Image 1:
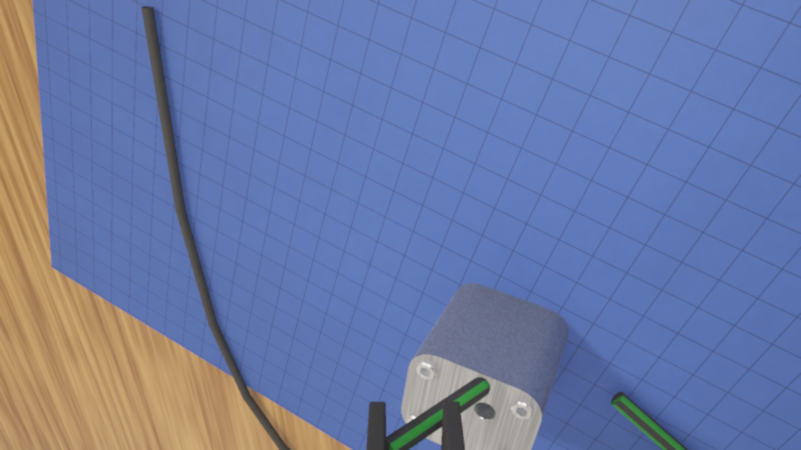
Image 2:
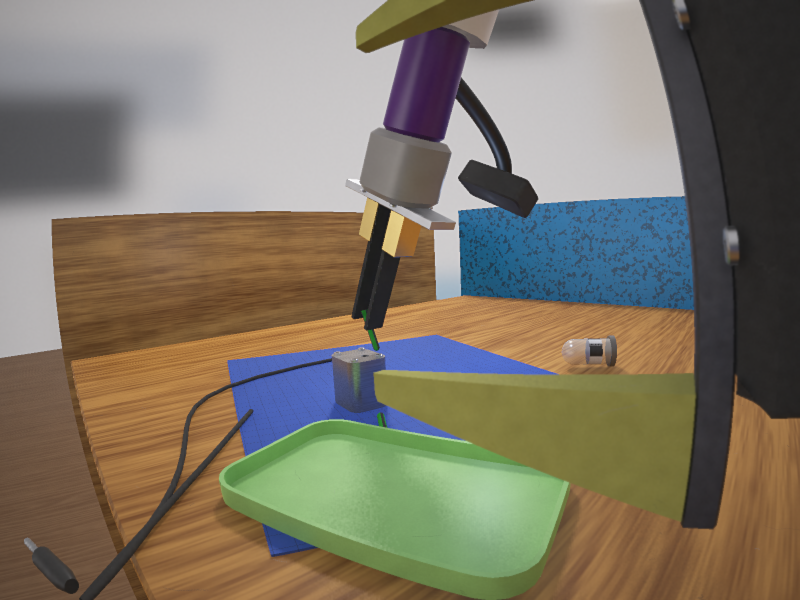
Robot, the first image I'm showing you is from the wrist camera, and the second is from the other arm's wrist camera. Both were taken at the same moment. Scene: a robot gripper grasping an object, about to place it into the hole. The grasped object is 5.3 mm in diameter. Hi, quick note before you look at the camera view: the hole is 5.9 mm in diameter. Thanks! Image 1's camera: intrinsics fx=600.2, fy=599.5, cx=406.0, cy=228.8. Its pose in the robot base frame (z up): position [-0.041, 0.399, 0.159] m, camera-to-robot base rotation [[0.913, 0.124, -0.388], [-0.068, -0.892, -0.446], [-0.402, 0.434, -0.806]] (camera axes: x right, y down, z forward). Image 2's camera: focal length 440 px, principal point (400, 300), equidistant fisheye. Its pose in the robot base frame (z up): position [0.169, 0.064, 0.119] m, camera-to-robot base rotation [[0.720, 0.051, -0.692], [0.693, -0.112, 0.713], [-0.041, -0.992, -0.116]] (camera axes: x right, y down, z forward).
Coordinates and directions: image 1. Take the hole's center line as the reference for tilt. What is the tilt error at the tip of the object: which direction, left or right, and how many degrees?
Right, 24°
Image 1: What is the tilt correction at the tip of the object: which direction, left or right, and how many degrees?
Left, 24°
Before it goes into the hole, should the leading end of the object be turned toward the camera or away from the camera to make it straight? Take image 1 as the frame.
away
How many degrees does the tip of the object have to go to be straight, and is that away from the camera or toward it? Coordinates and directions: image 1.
7°, away from the camera
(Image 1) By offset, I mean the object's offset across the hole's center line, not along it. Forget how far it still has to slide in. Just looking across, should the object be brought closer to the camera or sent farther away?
farther away
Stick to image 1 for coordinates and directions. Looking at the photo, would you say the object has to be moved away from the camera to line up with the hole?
Yes
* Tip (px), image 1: (486, 382)
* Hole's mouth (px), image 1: (484, 411)
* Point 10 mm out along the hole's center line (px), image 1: (473, 437)
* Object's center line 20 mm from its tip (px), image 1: (431, 420)
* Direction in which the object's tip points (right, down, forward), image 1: [0.75, -0.31, 0.58]
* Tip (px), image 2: (377, 350)
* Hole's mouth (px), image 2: (365, 355)
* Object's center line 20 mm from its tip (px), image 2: (369, 326)
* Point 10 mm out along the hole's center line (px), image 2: (364, 343)
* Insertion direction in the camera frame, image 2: [0.04, 0.99, 0.12]
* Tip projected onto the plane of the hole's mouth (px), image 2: (377, 353)
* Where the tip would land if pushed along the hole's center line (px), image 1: (488, 378)
